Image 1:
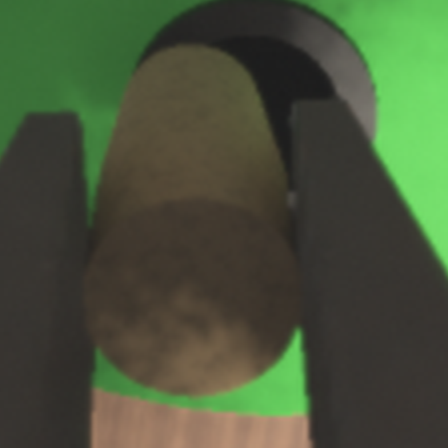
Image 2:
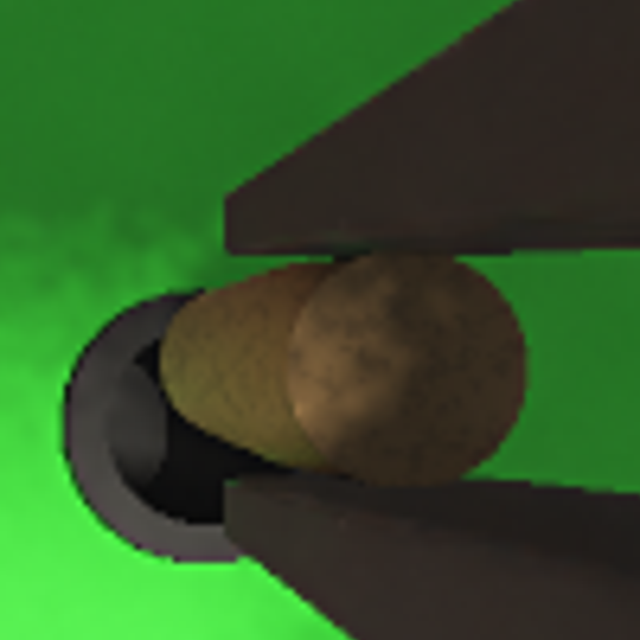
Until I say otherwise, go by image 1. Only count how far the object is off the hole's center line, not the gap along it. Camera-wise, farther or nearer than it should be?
Nearer

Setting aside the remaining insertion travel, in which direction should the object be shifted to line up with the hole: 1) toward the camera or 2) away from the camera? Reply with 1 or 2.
2

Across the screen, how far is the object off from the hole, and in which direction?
4 mm to the left

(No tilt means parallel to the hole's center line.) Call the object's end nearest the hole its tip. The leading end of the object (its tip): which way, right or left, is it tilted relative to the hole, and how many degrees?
Left, 3°

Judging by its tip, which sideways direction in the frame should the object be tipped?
Right
